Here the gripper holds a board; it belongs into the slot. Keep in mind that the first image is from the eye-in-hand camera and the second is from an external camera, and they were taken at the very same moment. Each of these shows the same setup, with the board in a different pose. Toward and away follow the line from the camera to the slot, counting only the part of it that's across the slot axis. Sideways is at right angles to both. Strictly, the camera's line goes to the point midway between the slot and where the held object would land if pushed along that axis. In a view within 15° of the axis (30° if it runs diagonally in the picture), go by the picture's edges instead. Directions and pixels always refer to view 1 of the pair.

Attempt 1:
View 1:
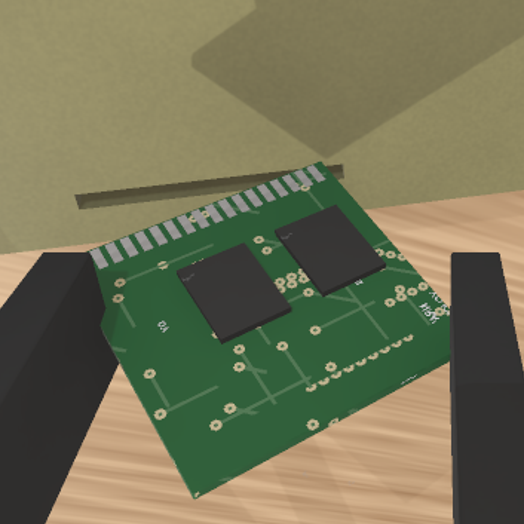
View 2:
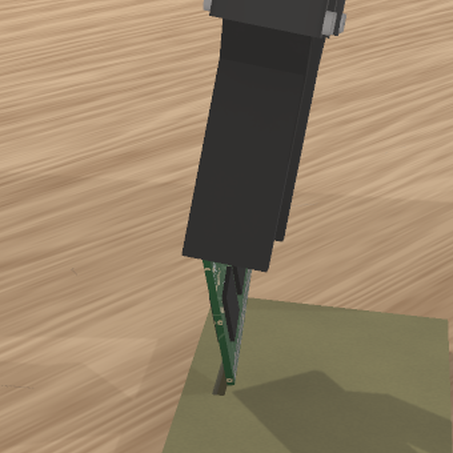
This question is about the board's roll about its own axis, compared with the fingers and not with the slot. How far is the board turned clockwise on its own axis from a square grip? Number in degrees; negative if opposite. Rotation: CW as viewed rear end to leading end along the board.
5

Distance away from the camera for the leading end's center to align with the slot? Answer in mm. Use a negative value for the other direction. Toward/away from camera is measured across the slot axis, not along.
1.6

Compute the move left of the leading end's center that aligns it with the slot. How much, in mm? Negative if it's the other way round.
-1.6

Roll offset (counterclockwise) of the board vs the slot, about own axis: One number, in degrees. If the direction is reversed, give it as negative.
-1
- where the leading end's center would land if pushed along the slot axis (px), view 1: [202, 176]

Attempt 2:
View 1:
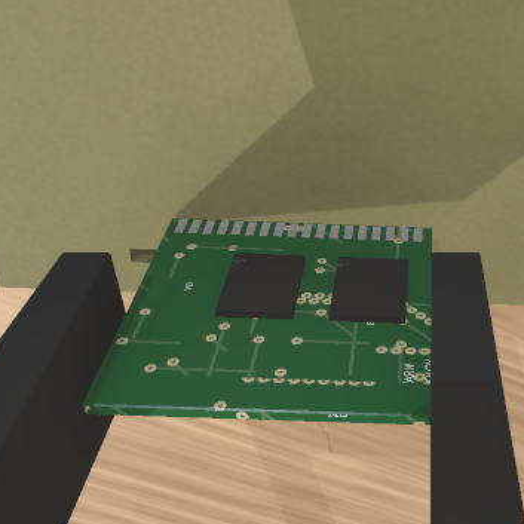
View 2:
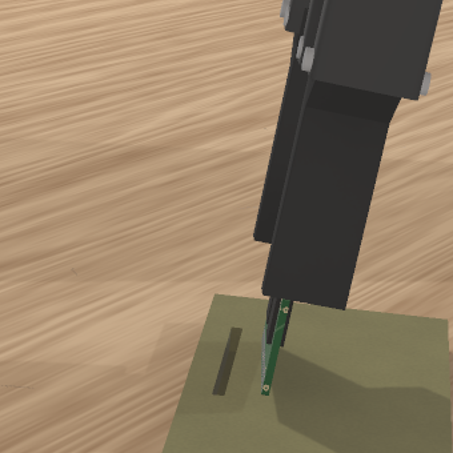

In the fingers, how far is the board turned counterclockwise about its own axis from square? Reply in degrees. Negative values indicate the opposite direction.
-3

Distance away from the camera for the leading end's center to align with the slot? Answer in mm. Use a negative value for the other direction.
8.8

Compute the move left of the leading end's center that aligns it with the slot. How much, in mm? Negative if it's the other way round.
5.7

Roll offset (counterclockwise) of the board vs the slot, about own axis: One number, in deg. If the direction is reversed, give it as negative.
4
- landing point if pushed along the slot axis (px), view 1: [303, 219]

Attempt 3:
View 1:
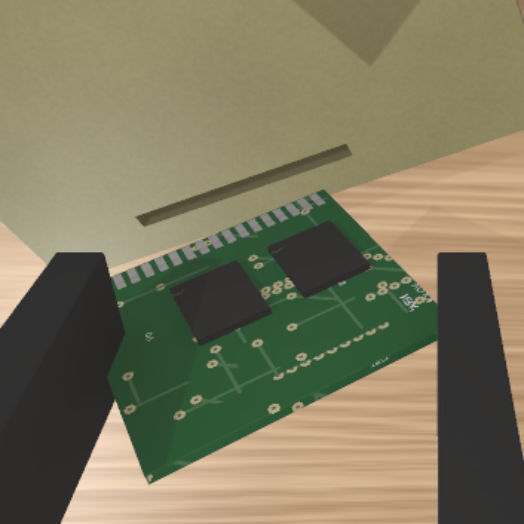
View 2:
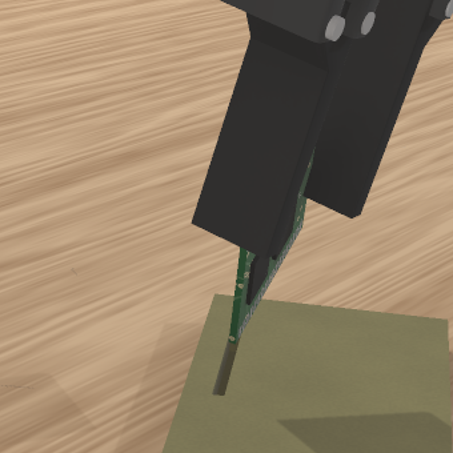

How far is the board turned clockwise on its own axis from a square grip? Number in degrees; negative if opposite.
-9

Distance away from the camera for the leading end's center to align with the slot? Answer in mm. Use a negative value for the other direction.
5.4

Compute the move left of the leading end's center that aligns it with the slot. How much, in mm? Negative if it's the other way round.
-4.1

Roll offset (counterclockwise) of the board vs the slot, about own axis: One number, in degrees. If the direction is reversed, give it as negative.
-15
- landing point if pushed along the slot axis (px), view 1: [218, 158]

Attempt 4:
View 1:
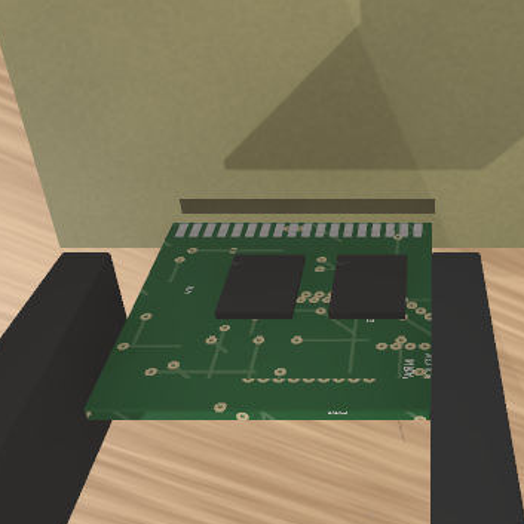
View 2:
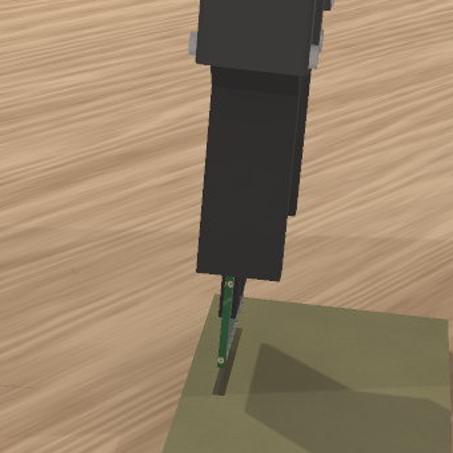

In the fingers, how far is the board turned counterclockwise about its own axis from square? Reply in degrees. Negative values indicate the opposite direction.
0

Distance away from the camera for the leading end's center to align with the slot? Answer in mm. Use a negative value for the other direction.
0.0

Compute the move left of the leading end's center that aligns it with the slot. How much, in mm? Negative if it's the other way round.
0.0

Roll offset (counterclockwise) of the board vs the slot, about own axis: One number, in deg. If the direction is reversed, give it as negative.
0
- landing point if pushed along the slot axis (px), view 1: [307, 206]

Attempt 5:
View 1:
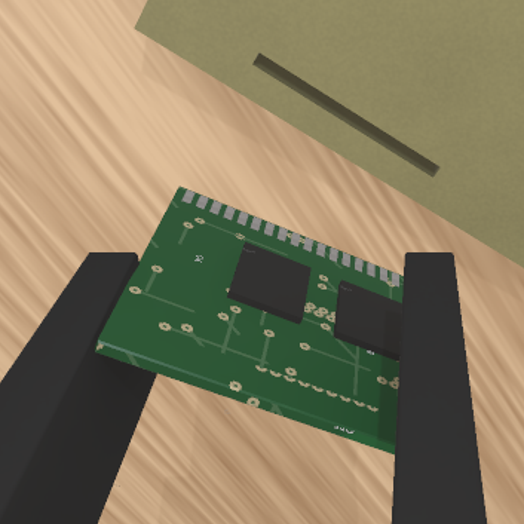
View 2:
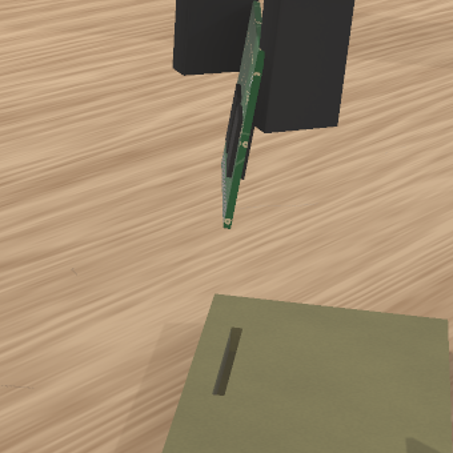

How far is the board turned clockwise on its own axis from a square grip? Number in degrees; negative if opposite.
26

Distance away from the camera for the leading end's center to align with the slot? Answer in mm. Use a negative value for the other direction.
-3.9

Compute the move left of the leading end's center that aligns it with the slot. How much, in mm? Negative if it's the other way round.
-0.3

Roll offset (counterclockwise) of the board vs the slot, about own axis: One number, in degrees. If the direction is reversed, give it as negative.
7
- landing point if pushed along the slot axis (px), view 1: [340, 134]

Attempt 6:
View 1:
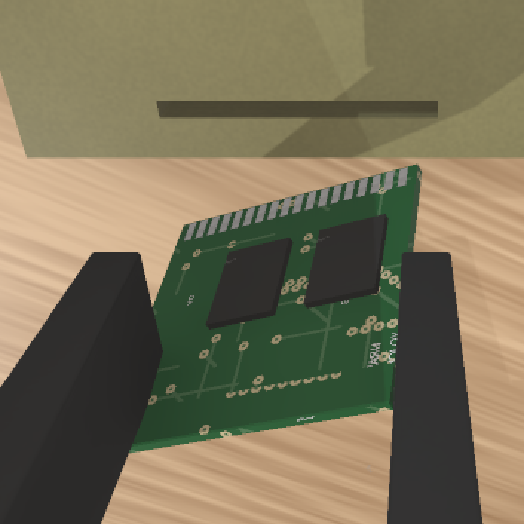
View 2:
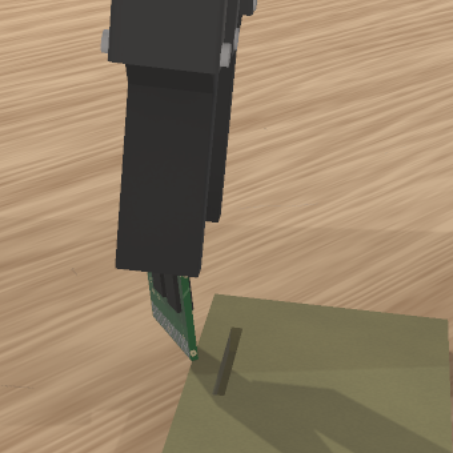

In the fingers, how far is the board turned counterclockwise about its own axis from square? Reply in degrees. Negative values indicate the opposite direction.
21

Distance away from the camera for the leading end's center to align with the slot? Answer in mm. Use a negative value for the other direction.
-11.7

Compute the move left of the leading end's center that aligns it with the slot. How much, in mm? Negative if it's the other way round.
3.4

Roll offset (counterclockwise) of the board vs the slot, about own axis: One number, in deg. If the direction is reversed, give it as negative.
21
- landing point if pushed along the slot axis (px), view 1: [301, 186]
